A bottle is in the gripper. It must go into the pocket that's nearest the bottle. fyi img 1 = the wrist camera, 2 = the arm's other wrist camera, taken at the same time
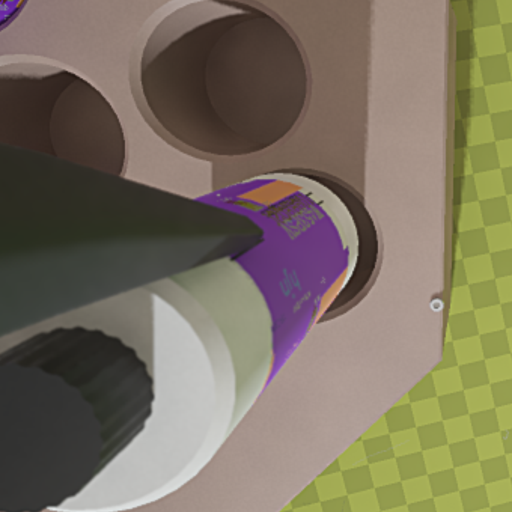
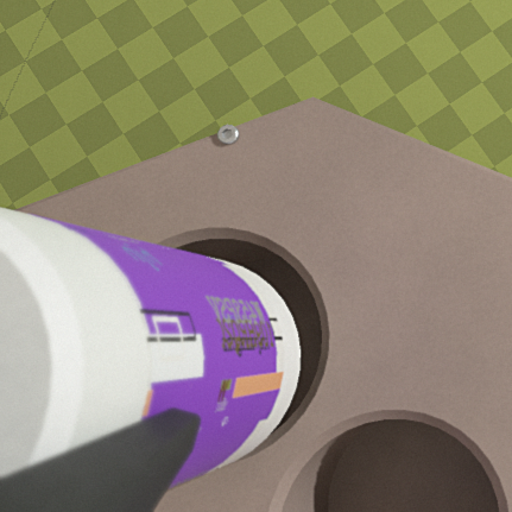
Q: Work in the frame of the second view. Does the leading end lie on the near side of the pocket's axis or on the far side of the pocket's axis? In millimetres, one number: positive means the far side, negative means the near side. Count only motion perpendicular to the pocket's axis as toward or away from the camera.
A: 1.0
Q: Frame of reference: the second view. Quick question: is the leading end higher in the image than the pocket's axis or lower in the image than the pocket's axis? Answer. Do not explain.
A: lower
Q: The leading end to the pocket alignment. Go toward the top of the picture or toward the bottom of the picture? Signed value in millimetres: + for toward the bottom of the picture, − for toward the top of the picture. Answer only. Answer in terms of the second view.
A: -3.6
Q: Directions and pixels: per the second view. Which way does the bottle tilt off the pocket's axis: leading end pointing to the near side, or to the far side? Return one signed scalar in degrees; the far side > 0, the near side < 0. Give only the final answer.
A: 0.9
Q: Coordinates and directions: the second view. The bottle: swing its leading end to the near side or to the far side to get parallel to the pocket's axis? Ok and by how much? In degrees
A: 0.9° to the near side
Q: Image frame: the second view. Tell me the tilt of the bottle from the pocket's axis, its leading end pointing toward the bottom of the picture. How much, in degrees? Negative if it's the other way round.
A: -0.8
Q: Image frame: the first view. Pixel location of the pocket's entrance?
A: (300, 247)
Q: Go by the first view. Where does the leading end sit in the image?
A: (285, 242)
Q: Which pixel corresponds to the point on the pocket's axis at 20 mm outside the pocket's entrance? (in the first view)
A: (277, 266)
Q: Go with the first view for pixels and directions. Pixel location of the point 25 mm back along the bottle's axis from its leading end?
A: (251, 267)
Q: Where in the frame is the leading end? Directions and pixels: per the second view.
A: (196, 363)
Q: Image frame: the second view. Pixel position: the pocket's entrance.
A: (209, 344)
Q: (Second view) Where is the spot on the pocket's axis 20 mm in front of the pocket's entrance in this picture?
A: (166, 344)
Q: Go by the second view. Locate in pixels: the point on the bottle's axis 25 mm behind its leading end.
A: (140, 368)
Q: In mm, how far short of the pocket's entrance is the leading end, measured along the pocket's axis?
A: 3.3 mm
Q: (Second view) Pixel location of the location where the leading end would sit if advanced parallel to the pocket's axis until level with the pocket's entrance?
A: (202, 363)
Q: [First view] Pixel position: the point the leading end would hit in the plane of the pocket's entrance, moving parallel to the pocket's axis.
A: (289, 240)
